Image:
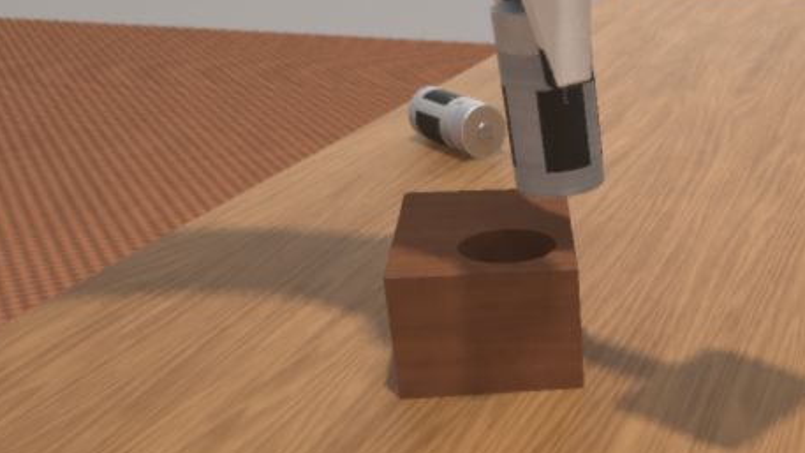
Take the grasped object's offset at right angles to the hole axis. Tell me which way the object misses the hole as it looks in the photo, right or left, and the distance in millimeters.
Right, 17 millimeters
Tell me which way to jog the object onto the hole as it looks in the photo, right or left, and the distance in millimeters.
Left, 17 millimeters
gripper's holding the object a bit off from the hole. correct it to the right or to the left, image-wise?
to the left
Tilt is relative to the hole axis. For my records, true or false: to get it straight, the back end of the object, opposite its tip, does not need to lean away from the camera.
False
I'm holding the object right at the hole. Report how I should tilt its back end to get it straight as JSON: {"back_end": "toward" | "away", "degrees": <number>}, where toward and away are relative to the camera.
{"back_end": "away", "degrees": 2}
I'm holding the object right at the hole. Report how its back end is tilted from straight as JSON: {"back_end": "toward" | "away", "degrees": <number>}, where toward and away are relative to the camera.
{"back_end": "toward", "degrees": 2}
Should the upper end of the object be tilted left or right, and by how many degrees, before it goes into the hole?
Right, 4 degrees
